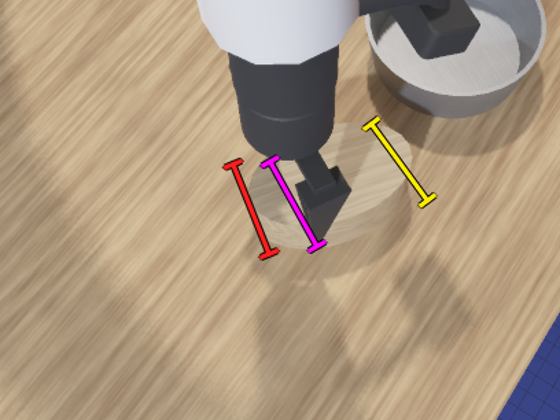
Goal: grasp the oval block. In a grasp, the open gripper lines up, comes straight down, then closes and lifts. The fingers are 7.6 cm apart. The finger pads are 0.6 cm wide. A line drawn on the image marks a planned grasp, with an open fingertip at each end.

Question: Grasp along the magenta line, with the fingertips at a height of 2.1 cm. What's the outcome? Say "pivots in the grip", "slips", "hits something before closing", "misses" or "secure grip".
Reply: secure grip
